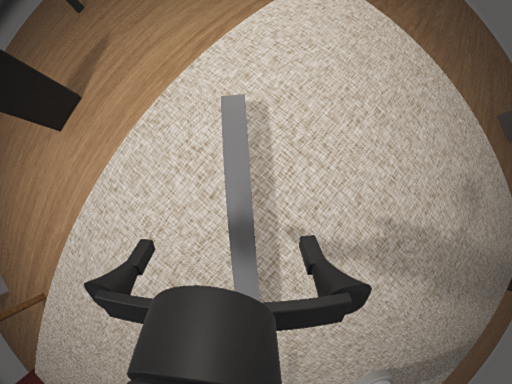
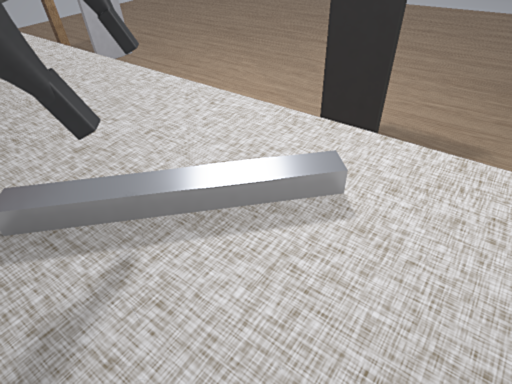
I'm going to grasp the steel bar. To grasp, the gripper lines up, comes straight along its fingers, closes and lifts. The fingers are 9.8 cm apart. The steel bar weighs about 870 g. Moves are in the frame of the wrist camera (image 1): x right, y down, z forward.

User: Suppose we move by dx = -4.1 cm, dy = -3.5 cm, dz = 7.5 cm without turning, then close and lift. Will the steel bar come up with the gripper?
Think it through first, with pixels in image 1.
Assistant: Open fingertips: [151, 192] and [242, 188]
Their height above the table: 1.0 cm
Way in: a finger hits the steel bar at [251, 197].
Answer: No.

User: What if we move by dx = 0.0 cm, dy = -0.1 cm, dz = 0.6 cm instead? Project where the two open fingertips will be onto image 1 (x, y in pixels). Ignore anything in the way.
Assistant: [158, 241] and [297, 238]

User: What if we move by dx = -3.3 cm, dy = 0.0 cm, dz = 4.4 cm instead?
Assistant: [144, 231] and [250, 230]
